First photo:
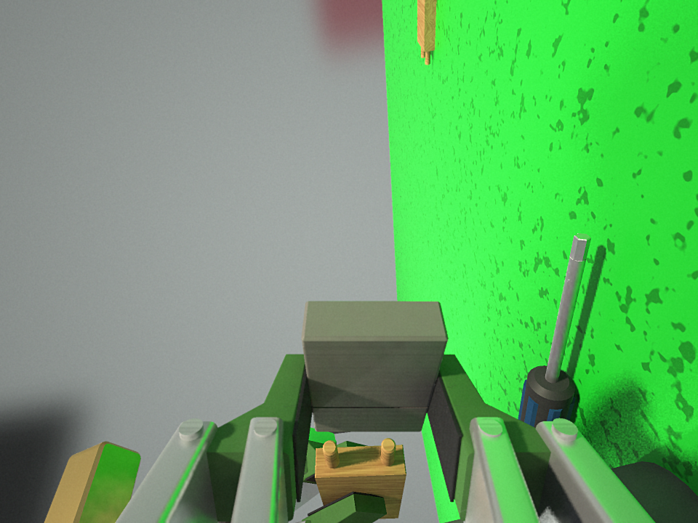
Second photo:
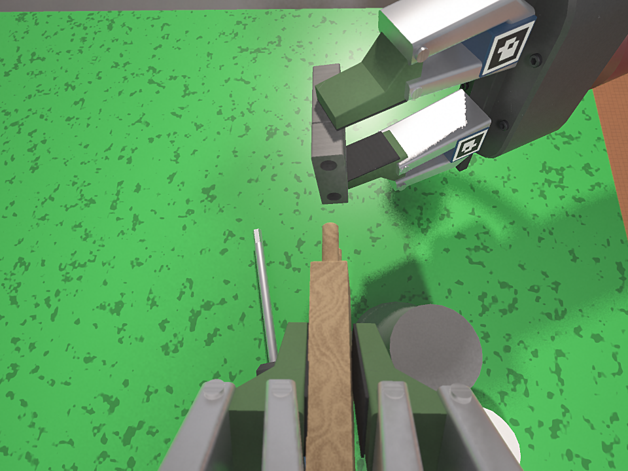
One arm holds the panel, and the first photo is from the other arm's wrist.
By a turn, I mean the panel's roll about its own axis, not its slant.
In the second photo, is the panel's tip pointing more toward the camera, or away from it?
Away
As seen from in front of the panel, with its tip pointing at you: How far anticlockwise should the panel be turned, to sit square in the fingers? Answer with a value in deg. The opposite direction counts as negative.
7
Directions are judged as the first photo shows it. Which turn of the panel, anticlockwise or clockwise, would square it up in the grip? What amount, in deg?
7° anticlockwise
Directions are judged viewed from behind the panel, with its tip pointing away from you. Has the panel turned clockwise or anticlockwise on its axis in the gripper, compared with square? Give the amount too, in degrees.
7° anticlockwise
